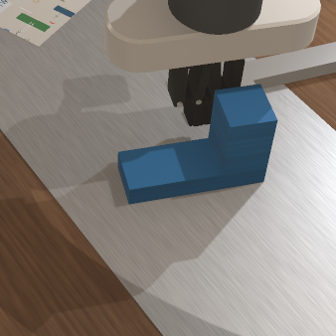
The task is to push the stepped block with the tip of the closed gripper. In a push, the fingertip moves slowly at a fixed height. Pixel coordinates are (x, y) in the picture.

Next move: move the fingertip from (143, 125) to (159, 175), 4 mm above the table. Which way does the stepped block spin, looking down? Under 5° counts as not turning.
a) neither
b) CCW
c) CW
b
